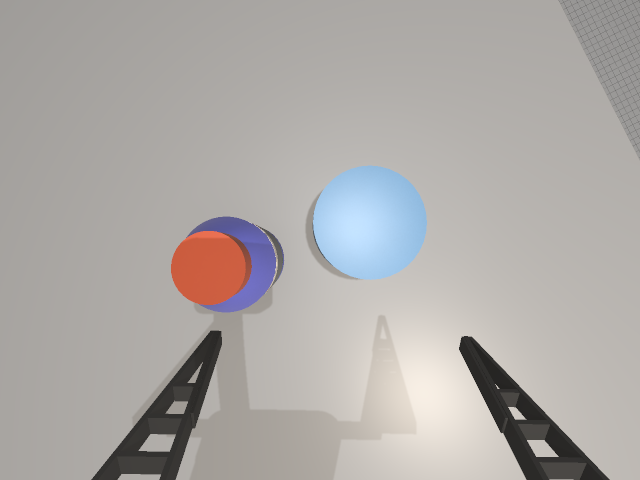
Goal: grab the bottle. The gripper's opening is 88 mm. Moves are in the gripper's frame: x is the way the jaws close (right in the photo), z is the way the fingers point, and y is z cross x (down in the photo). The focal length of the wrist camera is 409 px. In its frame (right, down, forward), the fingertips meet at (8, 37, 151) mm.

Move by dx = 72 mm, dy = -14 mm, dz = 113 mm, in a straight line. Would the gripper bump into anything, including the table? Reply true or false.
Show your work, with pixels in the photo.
Path of the gripper's tip: (341, 339) to (448, 207)
Height above the table: 115 mm to 18 mm
After 111 mm, a finger hits the cylinder at (357, 225).
Answer: true
